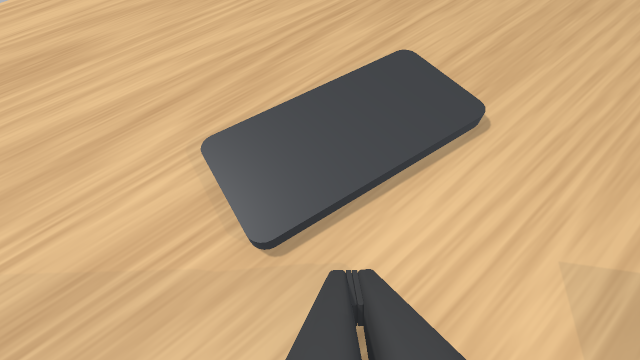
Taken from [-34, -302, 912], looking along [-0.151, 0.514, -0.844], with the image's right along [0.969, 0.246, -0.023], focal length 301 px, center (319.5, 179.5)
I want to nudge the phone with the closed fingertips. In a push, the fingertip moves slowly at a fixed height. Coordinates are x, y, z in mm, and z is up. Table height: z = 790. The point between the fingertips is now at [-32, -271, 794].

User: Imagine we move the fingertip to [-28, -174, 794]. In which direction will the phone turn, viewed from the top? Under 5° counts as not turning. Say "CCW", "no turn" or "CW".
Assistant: CCW
